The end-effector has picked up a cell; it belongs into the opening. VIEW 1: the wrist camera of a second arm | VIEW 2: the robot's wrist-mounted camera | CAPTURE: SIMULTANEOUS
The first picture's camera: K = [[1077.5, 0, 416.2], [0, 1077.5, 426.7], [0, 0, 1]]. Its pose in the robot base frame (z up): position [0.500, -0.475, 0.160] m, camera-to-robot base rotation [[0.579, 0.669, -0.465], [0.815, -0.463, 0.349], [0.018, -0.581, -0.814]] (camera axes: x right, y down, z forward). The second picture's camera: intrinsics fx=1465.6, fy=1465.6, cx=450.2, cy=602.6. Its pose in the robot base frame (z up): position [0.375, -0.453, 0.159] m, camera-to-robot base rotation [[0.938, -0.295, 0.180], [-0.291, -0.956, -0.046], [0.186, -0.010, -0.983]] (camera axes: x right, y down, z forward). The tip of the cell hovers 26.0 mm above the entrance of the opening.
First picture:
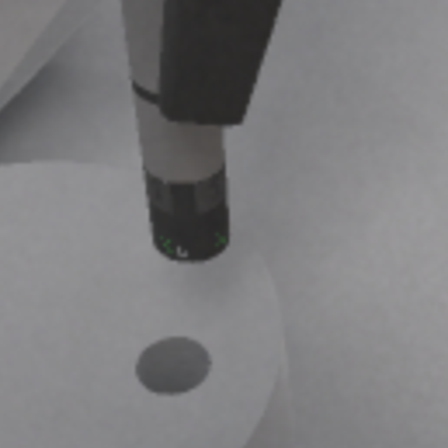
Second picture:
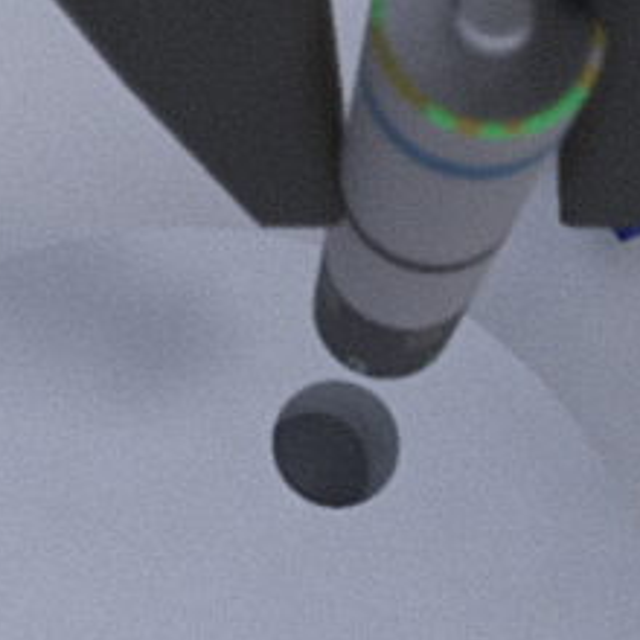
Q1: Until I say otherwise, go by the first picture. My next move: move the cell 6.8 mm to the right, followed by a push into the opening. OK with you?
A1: No. That move goes the wrong way. Swing the cell's top 5 degrees to the left and 2 degrees toward the viewer, pivoting on its tip. Move the cell 6.8 mm to the left. Then slide it straight in.
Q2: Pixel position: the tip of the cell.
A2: [191, 239]
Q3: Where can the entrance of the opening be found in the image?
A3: [173, 365]
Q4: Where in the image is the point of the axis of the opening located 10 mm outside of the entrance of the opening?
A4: [162, 323]
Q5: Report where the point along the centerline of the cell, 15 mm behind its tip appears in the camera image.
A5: [182, 149]
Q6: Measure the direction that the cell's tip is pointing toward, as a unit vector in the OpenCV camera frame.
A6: [-0.09, 0.63, 0.77]
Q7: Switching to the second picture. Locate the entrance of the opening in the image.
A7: [336, 444]
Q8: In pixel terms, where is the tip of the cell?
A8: [383, 311]
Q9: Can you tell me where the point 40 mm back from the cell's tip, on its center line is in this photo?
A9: [474, 60]
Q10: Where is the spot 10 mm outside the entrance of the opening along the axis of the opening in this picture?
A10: [349, 430]
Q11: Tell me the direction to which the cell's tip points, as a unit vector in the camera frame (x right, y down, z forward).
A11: [-0.15, 0.09, 0.98]
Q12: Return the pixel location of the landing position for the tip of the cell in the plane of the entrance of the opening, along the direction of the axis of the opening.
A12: [343, 370]
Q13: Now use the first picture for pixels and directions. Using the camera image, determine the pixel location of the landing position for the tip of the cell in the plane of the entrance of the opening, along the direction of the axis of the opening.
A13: [216, 358]
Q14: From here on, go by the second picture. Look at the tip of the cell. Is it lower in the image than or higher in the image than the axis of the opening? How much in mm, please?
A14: Higher, 6.7 mm
